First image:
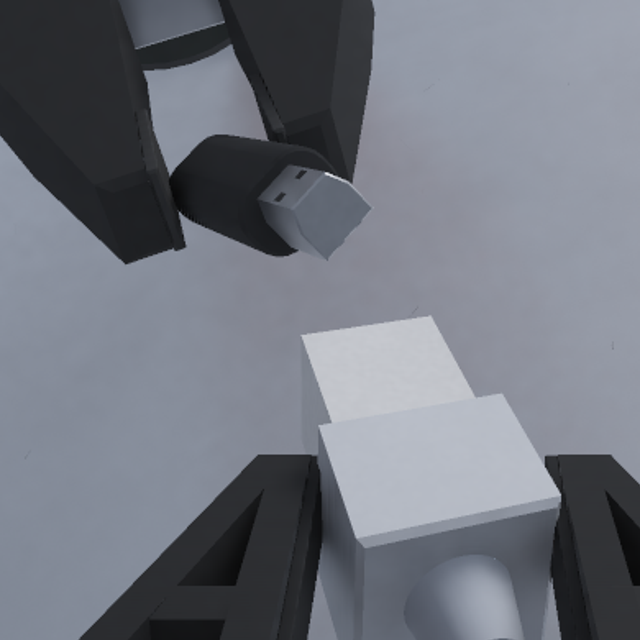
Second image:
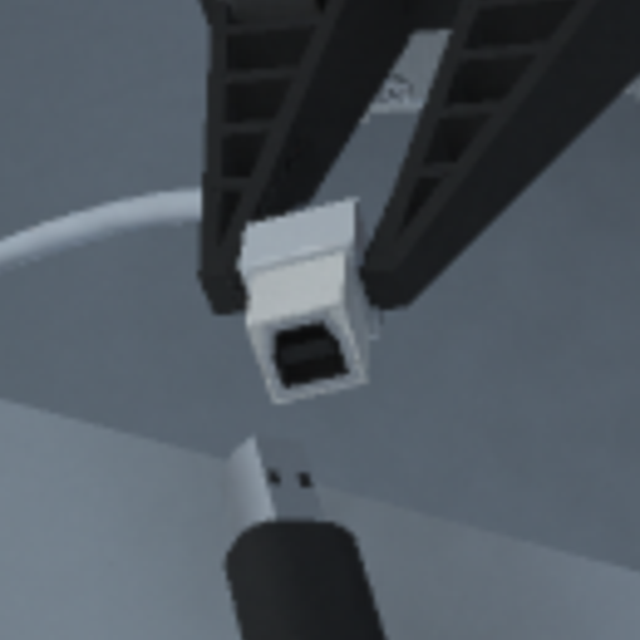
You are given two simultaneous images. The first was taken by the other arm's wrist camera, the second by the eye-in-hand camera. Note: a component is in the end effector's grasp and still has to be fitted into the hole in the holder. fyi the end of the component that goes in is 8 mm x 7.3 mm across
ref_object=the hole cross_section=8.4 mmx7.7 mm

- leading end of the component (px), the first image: [330, 212]
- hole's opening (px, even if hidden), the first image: [365, 376]
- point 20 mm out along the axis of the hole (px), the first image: [317, 261]
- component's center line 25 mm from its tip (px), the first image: [258, 192]
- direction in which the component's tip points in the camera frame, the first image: [0.46, 0.01, -0.89]
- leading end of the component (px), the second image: [264, 459]
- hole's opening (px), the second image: [307, 354]
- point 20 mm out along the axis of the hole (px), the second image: [298, 445]
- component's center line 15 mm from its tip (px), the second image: [295, 573]
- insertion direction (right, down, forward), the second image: [0.00, -0.65, 0.76]
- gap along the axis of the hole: 2.55 cm
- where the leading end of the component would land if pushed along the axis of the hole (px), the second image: [279, 340]
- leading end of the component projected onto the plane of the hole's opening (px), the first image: [394, 348]
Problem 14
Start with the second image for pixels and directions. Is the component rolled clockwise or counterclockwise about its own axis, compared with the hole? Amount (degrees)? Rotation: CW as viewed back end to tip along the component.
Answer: clockwise, 38°
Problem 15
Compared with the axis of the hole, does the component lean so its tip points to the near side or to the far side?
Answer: near side
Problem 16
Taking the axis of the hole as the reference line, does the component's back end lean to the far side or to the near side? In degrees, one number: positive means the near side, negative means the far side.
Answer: -16
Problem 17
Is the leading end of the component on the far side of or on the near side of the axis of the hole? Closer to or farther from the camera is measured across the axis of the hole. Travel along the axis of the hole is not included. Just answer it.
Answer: near side
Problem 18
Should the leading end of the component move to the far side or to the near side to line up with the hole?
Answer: far side
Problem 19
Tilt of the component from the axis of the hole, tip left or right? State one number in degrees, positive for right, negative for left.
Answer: -17
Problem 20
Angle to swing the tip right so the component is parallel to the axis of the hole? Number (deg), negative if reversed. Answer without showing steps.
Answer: 17
